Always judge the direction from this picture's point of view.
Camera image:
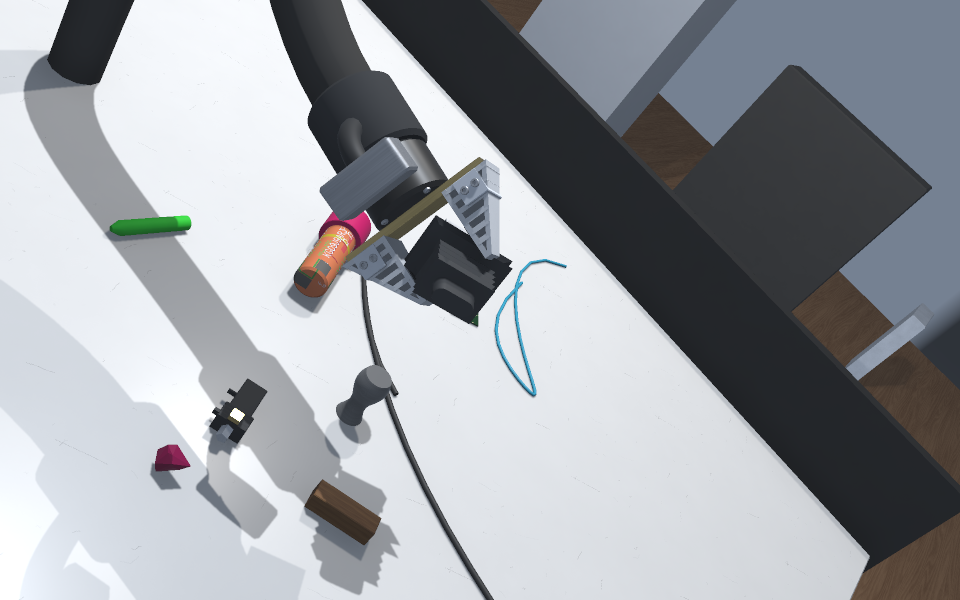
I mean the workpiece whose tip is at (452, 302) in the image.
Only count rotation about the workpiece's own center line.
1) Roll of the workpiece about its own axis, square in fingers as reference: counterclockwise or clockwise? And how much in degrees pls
19° counterclockwise
